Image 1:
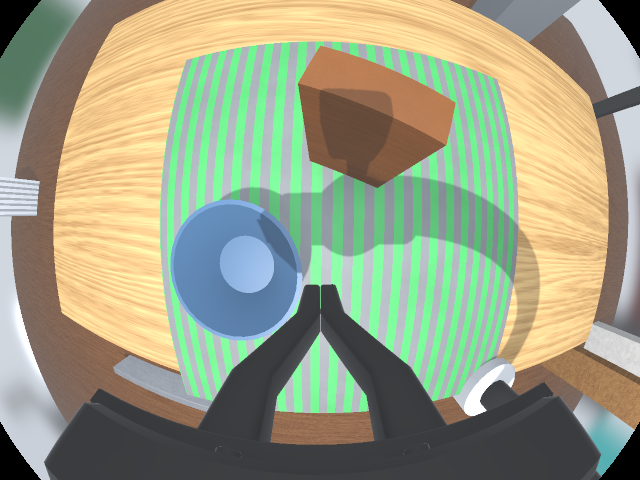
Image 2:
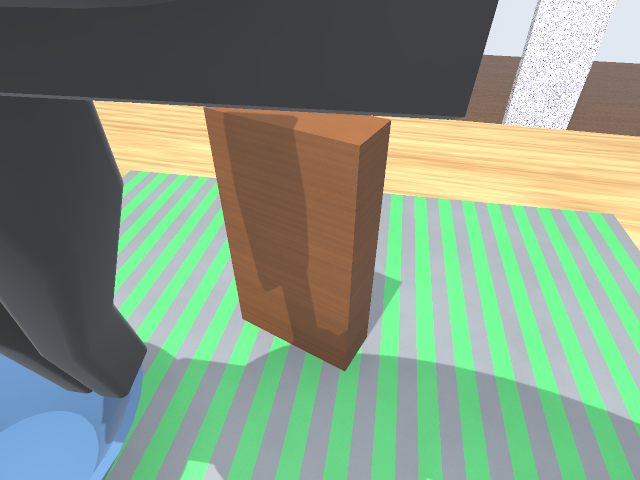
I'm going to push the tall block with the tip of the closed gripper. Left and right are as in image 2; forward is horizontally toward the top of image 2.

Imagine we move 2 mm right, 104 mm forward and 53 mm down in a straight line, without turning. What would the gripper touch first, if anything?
The tall block
